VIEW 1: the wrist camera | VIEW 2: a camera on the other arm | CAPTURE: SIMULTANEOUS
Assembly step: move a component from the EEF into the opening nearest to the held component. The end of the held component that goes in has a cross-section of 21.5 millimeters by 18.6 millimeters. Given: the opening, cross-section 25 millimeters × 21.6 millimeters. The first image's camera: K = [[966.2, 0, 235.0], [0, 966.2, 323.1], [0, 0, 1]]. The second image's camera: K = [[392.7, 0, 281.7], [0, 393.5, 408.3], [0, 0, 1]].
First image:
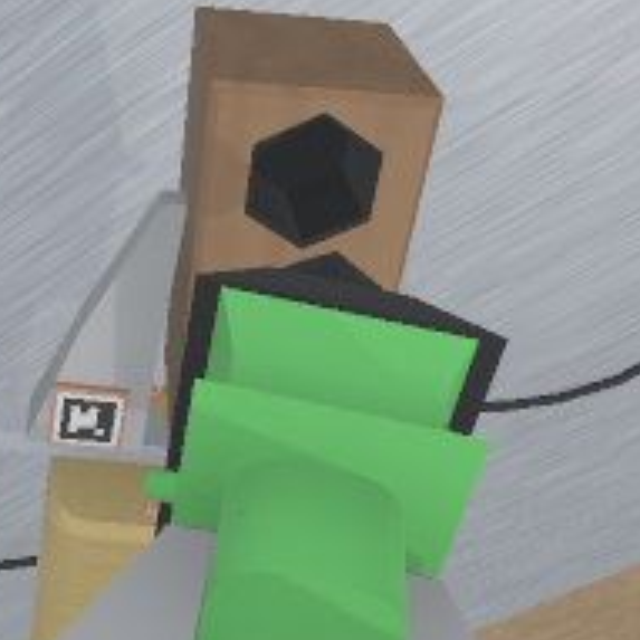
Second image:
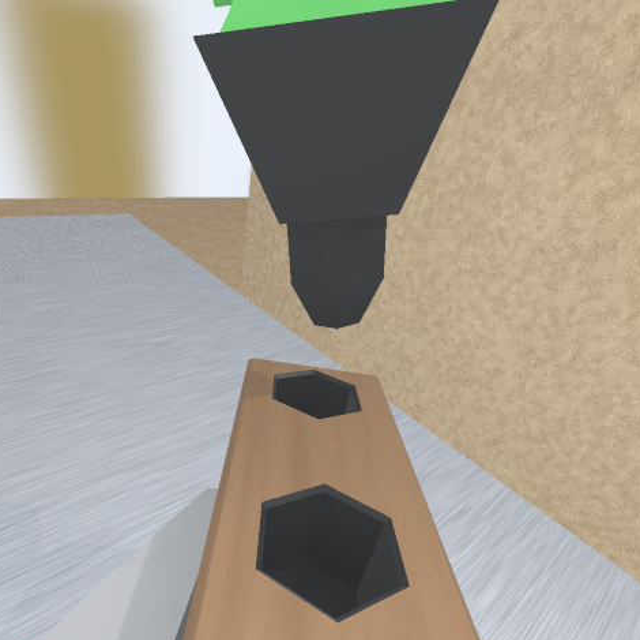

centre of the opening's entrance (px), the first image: (313, 183)
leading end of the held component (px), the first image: (328, 280)
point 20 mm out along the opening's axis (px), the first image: (332, 236)
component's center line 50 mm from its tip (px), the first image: (306, 487)
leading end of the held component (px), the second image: (336, 319)
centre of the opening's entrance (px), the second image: (316, 391)
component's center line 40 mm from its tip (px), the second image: (333, 96)
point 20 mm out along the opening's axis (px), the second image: (331, 321)
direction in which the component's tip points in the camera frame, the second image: [0.08, 0.84, 0.54]
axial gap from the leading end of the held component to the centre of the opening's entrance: 2.29 cm
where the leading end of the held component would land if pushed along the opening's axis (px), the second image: (317, 404)
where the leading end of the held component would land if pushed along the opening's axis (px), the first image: (307, 216)
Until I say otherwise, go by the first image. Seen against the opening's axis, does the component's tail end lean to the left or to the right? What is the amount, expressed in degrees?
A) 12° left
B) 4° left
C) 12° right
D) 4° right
A
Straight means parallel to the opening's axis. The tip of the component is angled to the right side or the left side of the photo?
It is angled to the right side.
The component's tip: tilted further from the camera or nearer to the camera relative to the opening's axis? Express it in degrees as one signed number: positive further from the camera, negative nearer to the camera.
5
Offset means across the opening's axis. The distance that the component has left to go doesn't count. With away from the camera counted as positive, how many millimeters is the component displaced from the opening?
5.9 mm
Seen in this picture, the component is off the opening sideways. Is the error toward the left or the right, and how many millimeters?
Toward the left, 3.0 mm
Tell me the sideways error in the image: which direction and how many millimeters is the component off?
Left, 3.0 mm
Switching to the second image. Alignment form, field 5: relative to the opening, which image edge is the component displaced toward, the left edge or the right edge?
Right edge
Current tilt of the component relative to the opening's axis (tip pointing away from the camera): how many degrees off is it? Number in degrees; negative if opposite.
3
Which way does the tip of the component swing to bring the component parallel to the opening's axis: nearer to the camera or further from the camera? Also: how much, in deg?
nearer, 3°
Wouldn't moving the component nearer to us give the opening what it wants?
No
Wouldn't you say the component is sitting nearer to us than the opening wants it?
Yes
